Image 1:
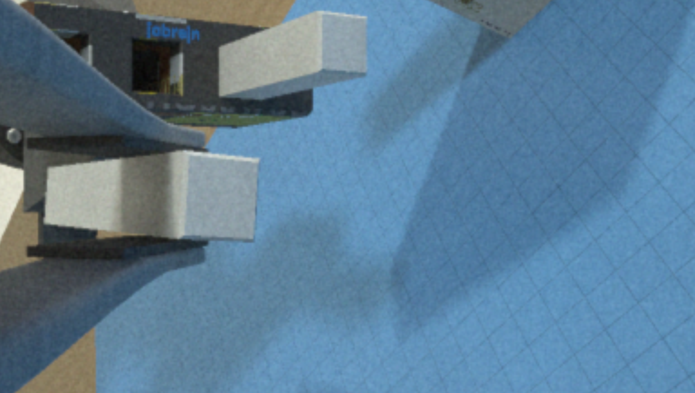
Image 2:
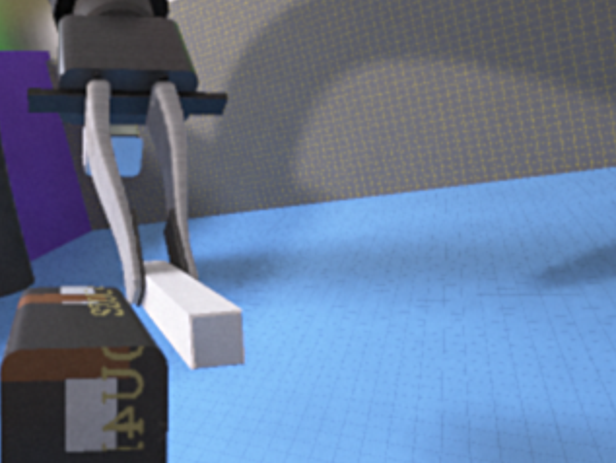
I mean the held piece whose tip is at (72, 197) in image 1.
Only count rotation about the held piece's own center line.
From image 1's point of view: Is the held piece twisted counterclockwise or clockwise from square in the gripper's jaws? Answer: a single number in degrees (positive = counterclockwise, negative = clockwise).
-4
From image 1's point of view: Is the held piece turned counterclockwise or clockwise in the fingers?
clockwise
